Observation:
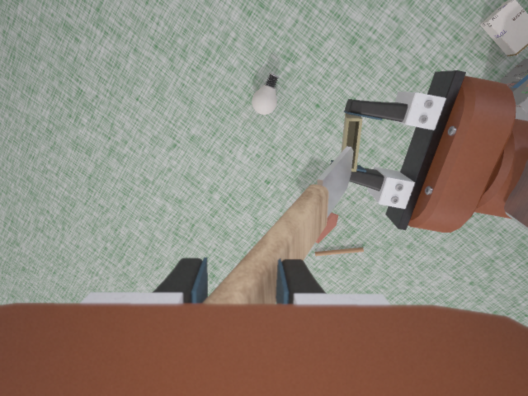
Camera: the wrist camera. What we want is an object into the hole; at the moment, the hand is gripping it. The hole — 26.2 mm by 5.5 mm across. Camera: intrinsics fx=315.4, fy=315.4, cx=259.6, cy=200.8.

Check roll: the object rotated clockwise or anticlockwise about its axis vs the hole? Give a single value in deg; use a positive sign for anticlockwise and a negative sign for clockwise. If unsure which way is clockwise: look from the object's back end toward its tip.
0
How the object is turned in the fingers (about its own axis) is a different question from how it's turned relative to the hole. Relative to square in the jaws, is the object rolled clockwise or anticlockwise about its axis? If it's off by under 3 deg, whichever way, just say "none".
anticlockwise
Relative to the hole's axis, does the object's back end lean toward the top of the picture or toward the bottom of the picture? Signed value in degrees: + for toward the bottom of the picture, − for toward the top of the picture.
+8
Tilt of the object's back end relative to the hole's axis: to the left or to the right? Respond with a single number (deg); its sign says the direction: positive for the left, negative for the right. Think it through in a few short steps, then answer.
Tip at [351, 162]
50 mm back along its center line: [319, 203]
If it were straight, that would be at [356, 191]
The difference has a component of 34.9 px to the left
At about 2.52 px/mm, that's 34.9 / 2.52 = 13.8 mm
Its back end leans asin(13.8 / 50) = 16° that way, so its tip points to the right
Answer: +16
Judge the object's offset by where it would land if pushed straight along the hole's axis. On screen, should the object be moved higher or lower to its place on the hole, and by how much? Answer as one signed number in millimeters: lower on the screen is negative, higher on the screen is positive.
+8.0 mm
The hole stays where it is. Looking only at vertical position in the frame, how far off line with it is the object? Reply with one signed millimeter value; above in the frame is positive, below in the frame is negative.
-8.0 mm
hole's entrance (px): [351, 145]
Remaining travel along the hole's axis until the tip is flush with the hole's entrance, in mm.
Hard to tell when looking along the axis: about 0 to 12 mm. A look from the side would settle it.
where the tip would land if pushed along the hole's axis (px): [350, 159]
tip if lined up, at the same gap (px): [352, 147]
